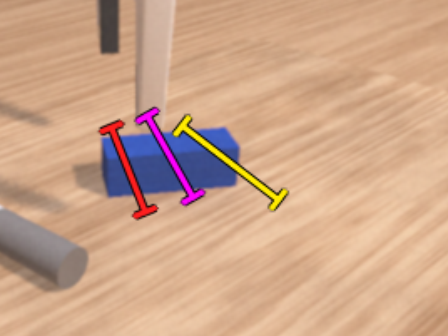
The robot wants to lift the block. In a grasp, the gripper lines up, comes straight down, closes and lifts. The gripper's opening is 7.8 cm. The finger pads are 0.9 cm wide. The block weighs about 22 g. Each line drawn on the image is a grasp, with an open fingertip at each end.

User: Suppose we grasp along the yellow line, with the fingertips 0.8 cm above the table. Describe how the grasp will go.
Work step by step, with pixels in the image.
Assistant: Open fingertips: (182, 125) and (278, 199)
Way in: clear.
The fingers overlap it by 1.2 cm from their tips.
Width at the pads: 2.1 cm
Once gripped, the pads press on it about 5° from head-on.
Weight: about 22 g
Center of mass: (168, 161), 2.7 cm horizontally from the middle of where it's gripped
The pads can hold that.
Answer: It's held firmly, and lifts cleanly.
